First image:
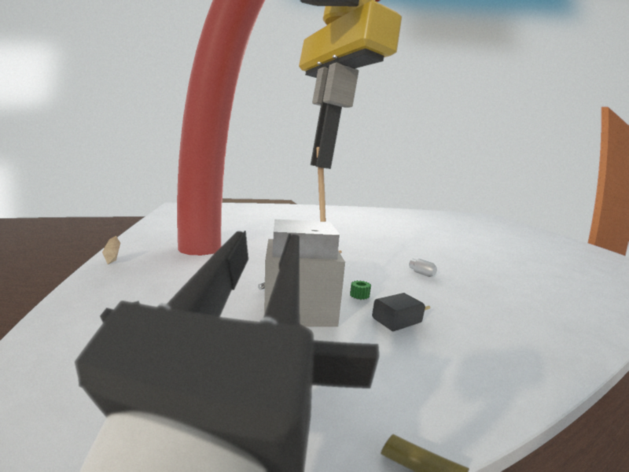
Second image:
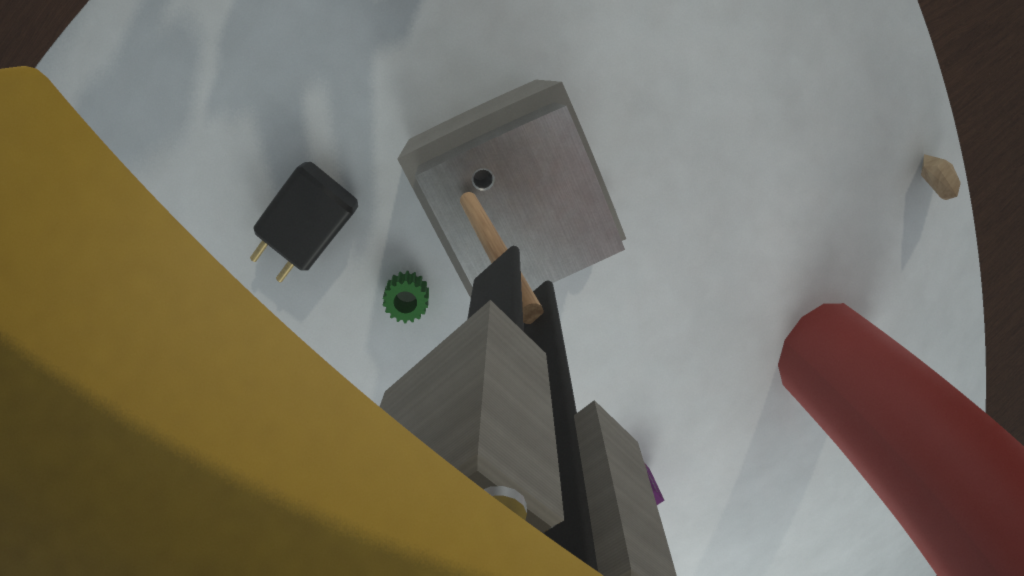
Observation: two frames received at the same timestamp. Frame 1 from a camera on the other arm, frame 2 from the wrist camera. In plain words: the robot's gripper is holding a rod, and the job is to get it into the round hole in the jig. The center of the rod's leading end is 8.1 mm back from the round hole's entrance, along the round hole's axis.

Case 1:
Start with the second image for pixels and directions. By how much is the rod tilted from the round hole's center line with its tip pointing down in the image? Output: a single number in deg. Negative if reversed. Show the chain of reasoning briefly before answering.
Tip at (468, 200)
50 mm back along its center line: (505, 266)
If it were straight, that would be at (474, 240)
The difference has a component of 28.3 px down in the image
At about 3.39 px/mm, that's 28.3 / 3.39 = 8.3 mm
Its rear end leans asin(8.3 / 50) = 10° that way, so its tip points up in the image
Answer: -10

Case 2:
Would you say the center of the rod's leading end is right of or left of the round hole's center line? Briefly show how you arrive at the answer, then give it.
Tip at (468, 200), round hole at (483, 179)
Gap along the axis ≈ 8.1 mm
Pushed straight in, it lands at (467, 195)
Its miss has a component of 15.8 px left
Scale that way ≈ 2.67 px/mm
Offset = 15.8 / 2.67 = 5.9 mm
Answer: Left

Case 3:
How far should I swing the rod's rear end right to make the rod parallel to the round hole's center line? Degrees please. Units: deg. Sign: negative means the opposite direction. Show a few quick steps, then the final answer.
Tip at (468, 200)
50 mm back along its center line: (505, 266)
If it were straight, that would be at (474, 240)
The difference has a component of 31.0 px right
At about 3.58 px/mm, that's 31.0 / 3.58 = 8.7 mm
Its rear end leans asin(8.7 / 50) = 10° that way, so its tip points left
Answer: -10

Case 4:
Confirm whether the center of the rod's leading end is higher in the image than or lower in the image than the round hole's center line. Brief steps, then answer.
Tip at (468, 200), round hole at (483, 179)
Gap along the axis ≈ 8.1 mm
Pushed straight in, it lands at (467, 195)
Its miss has a component of 15.3 px down in the image
Scale that way ≈ 2.6 px/mm
Offset = 15.3 / 2.6 = 5.9 mm
Answer: Lower

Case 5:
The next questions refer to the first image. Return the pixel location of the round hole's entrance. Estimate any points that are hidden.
(314, 230)

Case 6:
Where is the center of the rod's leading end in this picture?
(323, 222)

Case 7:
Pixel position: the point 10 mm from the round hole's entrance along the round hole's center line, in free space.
(315, 220)

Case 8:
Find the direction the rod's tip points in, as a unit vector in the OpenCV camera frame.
[0.04, 1.00, 0.02]

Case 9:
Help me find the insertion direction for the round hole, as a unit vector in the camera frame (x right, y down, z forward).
[-0.07, 0.97, 0.23]

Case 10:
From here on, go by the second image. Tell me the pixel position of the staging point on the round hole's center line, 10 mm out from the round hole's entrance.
(484, 184)

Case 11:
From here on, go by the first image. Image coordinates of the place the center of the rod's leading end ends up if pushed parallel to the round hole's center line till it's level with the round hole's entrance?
(322, 230)

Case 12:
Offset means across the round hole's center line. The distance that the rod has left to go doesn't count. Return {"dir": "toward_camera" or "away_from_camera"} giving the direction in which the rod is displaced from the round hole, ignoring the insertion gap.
{"dir": "away_from_camera"}

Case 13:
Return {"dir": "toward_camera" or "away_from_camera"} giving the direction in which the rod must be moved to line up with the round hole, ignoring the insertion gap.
{"dir": "toward_camera"}
